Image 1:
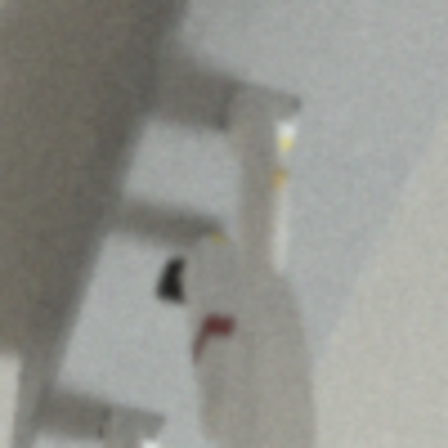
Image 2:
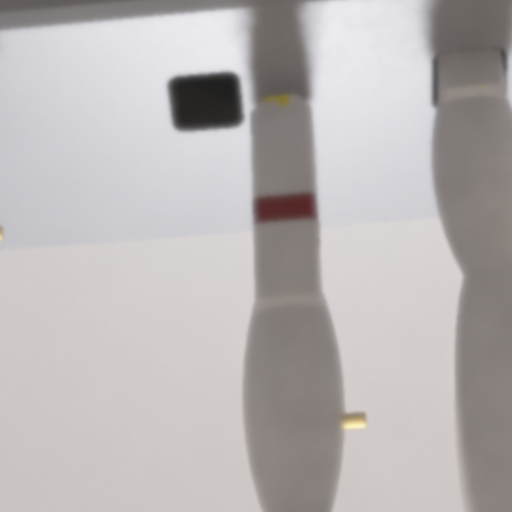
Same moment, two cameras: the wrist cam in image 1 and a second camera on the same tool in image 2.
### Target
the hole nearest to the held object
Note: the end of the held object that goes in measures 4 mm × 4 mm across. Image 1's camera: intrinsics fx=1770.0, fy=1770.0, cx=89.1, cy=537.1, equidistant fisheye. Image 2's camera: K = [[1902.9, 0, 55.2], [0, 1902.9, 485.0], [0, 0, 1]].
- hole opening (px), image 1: (190, 283)
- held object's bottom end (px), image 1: (211, 246)
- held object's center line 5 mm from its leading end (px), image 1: (218, 293)
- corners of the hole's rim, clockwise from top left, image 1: (170, 256), (226, 269), (209, 310), (154, 297)
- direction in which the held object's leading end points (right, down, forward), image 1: [-0.06, -0.80, 0.60]
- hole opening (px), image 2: (205, 102)
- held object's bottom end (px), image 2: (282, 106)
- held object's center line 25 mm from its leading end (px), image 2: (294, 422)
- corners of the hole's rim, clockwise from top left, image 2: (169, 78), (236, 72), (242, 124), (176, 130)
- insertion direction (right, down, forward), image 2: [0.05, -0.78, 0.62]
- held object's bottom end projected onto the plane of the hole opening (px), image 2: (281, 97)
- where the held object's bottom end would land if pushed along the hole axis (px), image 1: (211, 237)
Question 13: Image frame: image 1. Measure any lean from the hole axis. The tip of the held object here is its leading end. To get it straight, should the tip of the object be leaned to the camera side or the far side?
Lean it 2° to the far side.
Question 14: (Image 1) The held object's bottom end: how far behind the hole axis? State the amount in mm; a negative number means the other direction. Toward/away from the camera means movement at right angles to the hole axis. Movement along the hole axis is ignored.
-4.7
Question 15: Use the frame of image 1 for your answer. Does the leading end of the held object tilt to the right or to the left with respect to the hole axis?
left
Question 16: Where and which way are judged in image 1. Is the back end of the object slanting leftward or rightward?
It slants rightward.
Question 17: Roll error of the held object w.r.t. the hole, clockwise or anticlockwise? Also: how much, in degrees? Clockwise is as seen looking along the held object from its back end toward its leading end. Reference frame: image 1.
anticlockwise, 1°
